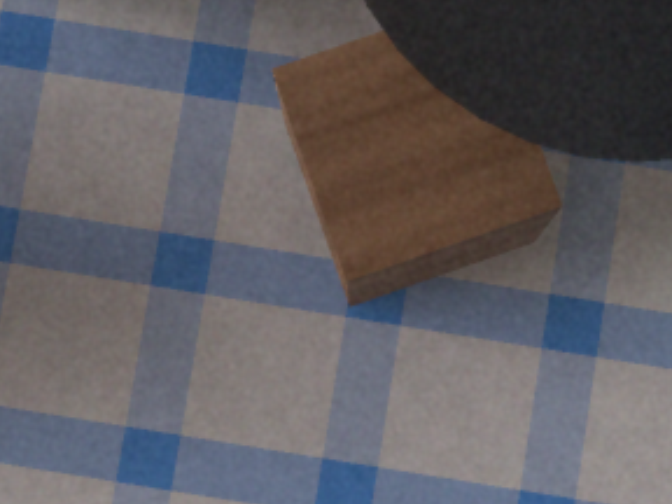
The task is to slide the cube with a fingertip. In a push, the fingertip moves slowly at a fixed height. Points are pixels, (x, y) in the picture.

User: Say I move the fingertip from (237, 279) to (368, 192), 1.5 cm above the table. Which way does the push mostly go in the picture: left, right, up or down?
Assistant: right

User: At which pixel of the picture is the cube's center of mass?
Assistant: (412, 162)

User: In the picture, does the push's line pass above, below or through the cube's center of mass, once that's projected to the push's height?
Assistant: Through it

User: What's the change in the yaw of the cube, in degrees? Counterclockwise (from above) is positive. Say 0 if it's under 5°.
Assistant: 0
